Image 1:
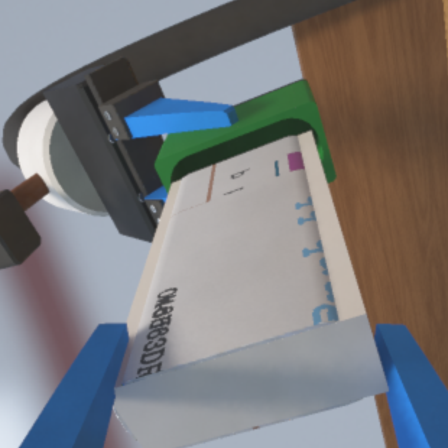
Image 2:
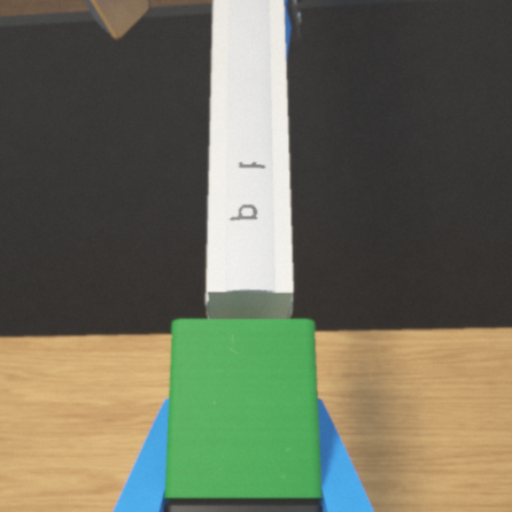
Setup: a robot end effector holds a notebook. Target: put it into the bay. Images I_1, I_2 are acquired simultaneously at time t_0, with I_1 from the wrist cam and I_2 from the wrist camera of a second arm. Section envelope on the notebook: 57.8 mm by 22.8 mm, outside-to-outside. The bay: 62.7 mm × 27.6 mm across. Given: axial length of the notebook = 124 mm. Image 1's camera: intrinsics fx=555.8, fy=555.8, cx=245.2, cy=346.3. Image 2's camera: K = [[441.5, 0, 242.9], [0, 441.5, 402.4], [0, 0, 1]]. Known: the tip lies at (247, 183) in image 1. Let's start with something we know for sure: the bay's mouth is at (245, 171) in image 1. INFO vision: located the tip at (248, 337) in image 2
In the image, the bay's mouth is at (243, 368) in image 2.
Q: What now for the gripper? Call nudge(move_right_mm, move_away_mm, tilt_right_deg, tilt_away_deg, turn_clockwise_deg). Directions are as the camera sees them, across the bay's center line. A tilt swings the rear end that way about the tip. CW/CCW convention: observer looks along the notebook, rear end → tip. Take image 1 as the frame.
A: nudge(-0.9, -1.3, 0, 0, 0)

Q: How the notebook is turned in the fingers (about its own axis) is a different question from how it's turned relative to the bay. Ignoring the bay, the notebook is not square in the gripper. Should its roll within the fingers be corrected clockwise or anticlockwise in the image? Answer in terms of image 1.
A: Clockwise

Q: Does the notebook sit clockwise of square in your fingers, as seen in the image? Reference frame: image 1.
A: No

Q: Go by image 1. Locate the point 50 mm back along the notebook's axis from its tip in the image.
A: (246, 239)

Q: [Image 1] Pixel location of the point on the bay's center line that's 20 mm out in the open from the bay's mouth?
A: (245, 189)

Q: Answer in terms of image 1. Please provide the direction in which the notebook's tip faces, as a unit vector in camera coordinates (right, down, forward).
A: [0.01, -0.59, 0.80]

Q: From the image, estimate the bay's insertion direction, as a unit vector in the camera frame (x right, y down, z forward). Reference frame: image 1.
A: [0.01, -0.59, 0.80]

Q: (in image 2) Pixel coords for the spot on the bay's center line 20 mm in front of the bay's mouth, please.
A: (243, 307)

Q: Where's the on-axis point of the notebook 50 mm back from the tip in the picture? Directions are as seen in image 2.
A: (247, 197)

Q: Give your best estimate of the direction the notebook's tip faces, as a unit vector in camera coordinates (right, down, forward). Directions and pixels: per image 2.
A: [0.00, 0.97, -0.25]

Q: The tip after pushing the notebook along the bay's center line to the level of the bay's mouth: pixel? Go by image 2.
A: (248, 369)

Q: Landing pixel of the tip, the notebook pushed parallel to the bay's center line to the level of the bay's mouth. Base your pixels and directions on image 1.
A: (248, 174)
